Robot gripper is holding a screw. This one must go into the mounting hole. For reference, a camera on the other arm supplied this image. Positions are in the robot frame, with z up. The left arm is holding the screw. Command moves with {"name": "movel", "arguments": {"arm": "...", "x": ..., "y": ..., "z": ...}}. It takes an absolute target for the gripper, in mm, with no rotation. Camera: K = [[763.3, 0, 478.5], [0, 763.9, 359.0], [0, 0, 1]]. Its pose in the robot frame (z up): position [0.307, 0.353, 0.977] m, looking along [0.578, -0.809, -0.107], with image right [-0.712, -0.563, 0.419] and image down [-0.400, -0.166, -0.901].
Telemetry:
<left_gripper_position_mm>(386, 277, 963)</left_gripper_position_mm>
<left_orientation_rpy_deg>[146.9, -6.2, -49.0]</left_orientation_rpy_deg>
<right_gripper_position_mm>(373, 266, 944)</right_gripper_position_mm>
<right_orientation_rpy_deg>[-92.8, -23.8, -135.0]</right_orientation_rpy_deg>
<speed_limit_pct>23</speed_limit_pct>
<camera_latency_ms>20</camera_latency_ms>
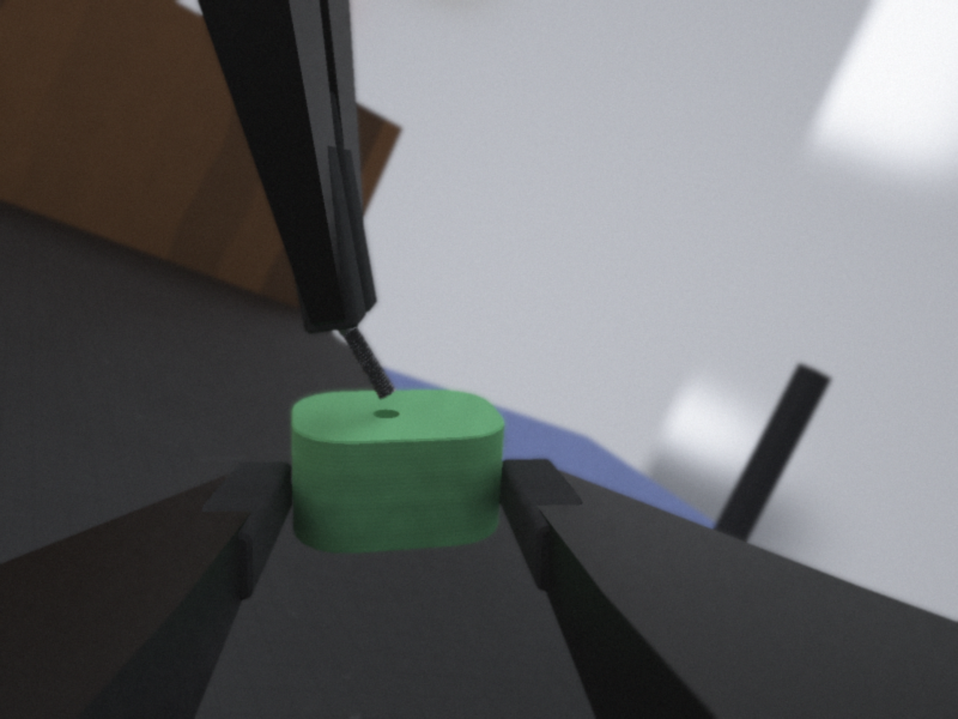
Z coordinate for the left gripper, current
963 mm

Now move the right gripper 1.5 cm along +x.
{"name": "movel", "arguments": {"arm": "right", "x": 388, "y": 266, "z": 944}}

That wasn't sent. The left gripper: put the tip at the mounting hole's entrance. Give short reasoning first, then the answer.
Now at (386, 277, 963)
Move by (-2, 1, -2)
x: 386 - 2 = 384
y: 277 + 1 = 278
z: 963 - 2 = 961
So: {"name": "movel", "arguments": {"arm": "left", "x": 384, "y": 278, "z": 961}}
